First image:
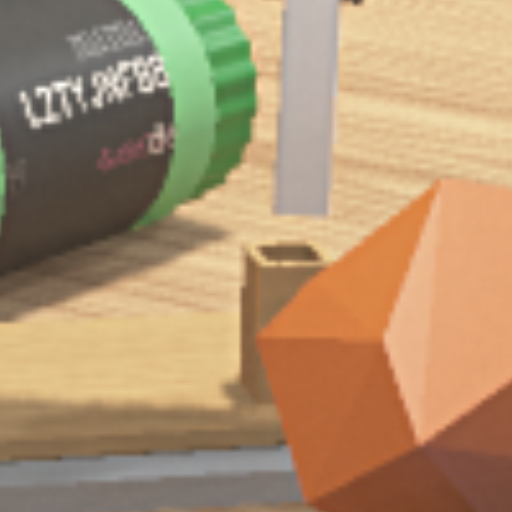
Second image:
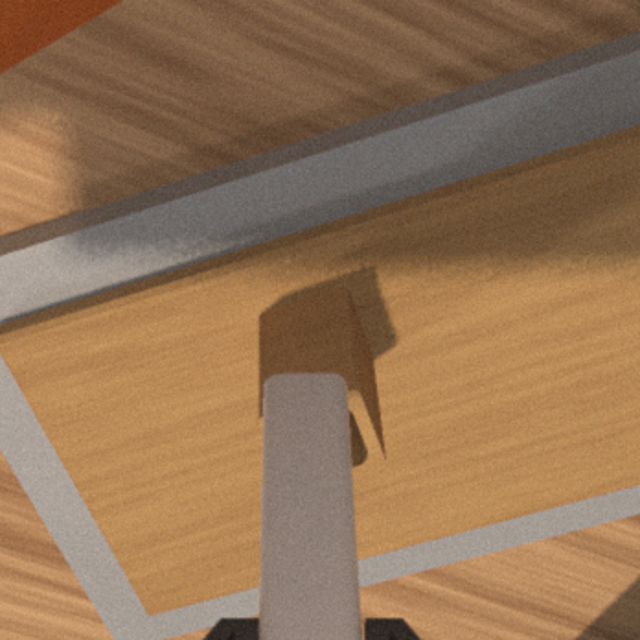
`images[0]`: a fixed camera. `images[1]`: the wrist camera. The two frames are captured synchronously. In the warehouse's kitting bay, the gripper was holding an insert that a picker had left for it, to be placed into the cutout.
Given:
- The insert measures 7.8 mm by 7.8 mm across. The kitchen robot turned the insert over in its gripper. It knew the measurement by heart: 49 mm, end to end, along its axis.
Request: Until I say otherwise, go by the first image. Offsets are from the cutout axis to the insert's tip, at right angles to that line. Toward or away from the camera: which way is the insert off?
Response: Toward the camera

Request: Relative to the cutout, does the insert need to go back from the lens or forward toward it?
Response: Back from the lens, 12.3 mm.

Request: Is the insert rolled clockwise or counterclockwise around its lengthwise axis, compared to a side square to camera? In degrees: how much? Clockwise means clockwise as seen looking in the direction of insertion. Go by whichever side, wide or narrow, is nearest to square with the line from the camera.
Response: Hard to tell from this view: somewhere between 34 degrees clockwise and 9 degrees counterclockwise. A closer look or another angle would help.

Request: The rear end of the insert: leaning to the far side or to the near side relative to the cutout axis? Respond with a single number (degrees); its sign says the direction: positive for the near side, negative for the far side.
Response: -2

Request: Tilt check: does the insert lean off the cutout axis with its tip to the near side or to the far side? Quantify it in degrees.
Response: 2 degrees to the near side

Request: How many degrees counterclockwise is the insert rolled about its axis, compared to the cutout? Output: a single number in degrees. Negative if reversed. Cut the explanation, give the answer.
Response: -18
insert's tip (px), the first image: (301,209)
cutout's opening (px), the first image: (289,252)
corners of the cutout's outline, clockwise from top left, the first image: (253,245), (309,242), (324,260), (268,262)
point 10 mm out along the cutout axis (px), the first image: (291,185)
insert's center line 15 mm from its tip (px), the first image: (307,105)
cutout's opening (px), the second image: (323,443)
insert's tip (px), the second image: (305,406)
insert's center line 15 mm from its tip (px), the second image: (307,512)
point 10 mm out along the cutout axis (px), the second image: (327,503)
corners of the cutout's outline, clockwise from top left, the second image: (273,424), (349,402), (372,462), (299,482)
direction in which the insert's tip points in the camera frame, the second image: [-0.02, -0.64, 0.77]
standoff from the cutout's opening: 10.2 mm
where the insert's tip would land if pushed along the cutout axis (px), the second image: (302,347)
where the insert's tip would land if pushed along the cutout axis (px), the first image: (299,279)
